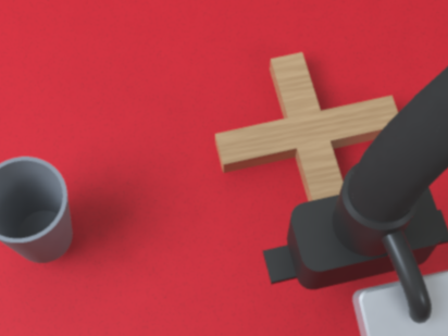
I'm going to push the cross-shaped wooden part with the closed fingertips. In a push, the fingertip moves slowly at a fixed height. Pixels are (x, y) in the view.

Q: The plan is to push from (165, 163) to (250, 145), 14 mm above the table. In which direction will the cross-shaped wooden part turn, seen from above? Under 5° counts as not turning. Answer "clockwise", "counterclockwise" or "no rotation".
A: no rotation
